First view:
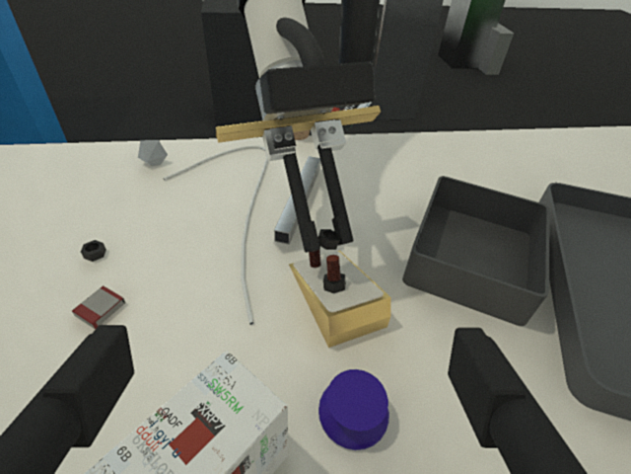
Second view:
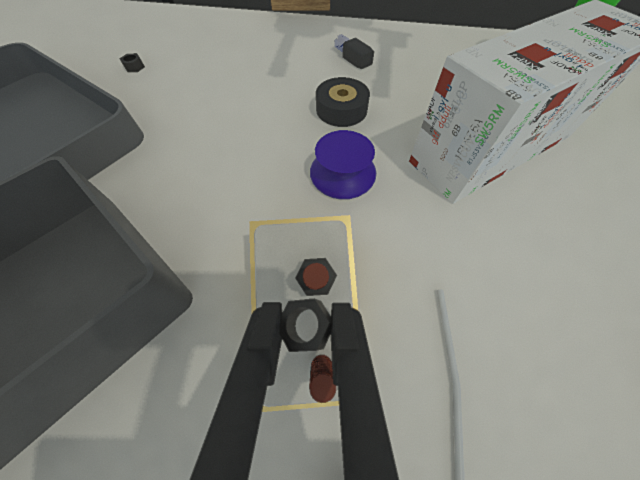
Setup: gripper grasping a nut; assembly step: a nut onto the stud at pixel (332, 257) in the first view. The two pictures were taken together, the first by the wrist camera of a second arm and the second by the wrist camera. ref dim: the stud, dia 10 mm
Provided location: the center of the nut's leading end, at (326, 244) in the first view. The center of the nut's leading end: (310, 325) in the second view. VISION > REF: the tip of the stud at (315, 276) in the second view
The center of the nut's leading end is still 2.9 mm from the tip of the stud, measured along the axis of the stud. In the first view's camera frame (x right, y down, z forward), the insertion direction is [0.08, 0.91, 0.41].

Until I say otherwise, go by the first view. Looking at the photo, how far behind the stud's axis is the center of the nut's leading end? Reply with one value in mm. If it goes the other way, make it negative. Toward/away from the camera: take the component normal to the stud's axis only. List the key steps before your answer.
Leading end at (326, 244), stud at (332, 257)
Gap along the axis ≈ 2.9 mm
Pushed straight on, it lands at (327, 247)
Its miss has a component of 10.4 px away from the viewer
Scale that way ≈ 0.62 px/mm
Offset = 10.4 / 0.62 = 16.8 mm
Answer: 16.8
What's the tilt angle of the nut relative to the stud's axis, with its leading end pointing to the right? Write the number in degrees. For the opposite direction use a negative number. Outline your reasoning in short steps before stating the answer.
Leading end at (326, 244)
10 mm back along its center line: (330, 232)
If it were straight, that would be at (325, 232)
The difference has a component of 4.4 px to the right
At about 1.32 px/mm, that's 4.4 / 1.32 = 3.3 mm
Its rear end leans asin(3.3 / 10) = 19° that way, so its leading end points to the left
Answer: -19
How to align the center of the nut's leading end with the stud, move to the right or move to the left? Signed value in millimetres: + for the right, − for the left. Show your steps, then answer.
Leading end at (326, 244), stud at (332, 257)
Gap along the axis ≈ 2.9 mm
Pushed straight on, it lands at (327, 247)
Its miss has a component of 4.7 px to the left
Scale that way ≈ 1.33 px/mm
Offset = 4.7 / 1.33 = 3.5 mm
Answer: 3.5
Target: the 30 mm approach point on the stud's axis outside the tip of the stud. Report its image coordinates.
(329, 219)
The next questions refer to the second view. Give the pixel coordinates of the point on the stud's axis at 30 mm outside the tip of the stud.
(315, 274)
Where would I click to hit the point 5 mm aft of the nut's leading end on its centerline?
(305, 324)
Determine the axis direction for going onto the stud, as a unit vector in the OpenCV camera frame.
[-0.02, 0.16, 0.99]
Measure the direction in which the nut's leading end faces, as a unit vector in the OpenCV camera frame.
[0.27, 0.32, 0.91]
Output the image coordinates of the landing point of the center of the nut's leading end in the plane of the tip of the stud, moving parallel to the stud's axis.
(310, 324)
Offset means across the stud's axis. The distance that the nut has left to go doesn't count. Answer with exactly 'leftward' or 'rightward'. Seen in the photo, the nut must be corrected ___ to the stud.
rightward
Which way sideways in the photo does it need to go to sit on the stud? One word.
right
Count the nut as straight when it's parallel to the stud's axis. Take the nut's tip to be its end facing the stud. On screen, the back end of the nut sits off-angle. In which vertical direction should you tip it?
Down
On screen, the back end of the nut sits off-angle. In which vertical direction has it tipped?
Up
